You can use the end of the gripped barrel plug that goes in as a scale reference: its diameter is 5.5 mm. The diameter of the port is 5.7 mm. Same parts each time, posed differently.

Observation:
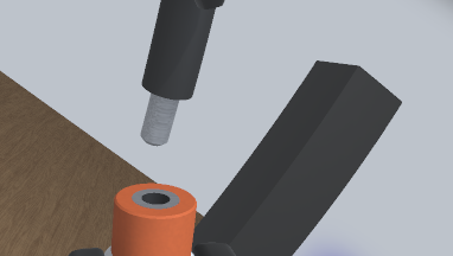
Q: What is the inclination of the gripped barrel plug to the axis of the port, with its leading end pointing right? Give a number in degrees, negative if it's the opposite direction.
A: -11
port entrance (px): [155, 198]
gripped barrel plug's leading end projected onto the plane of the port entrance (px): [149, 197]

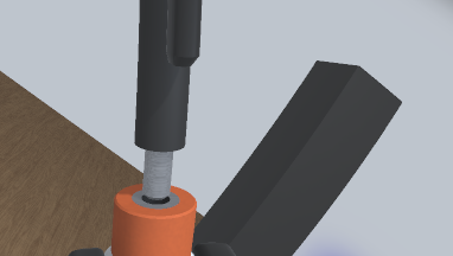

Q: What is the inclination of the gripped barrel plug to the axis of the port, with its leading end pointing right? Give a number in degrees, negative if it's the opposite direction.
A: 0
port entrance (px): [155, 198]
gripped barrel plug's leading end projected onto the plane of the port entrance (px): [155, 198]

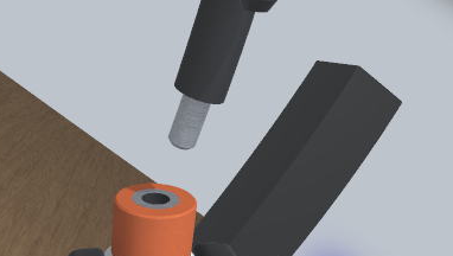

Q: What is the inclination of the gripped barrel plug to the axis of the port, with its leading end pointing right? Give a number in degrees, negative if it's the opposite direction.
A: -15
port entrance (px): [155, 198]
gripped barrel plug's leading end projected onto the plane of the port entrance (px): [175, 201]

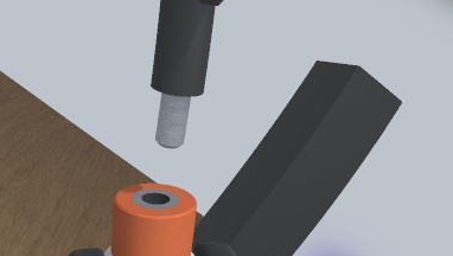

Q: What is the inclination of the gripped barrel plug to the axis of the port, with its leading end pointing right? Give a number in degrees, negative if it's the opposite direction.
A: -4
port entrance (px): [155, 198]
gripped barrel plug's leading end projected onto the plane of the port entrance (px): [164, 202]

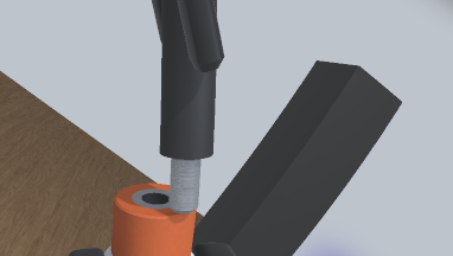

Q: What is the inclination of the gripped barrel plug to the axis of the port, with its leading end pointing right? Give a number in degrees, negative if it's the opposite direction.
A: 2
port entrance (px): [155, 198]
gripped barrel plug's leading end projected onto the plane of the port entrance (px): [182, 214]

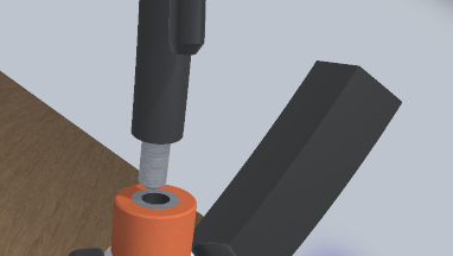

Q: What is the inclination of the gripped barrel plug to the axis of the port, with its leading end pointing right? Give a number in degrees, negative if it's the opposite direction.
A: -2
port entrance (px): [155, 198]
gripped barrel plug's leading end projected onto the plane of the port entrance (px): [150, 199]

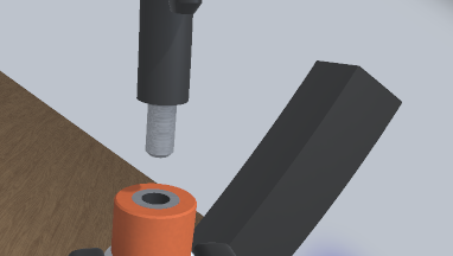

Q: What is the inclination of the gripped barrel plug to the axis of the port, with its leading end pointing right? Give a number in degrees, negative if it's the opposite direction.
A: 0
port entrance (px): [155, 198]
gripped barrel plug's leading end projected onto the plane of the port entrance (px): [155, 198]

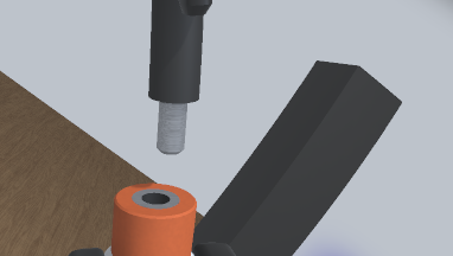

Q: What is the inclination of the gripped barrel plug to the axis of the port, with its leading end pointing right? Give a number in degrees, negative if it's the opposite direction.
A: 0
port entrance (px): [155, 198]
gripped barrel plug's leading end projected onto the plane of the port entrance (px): [166, 194]
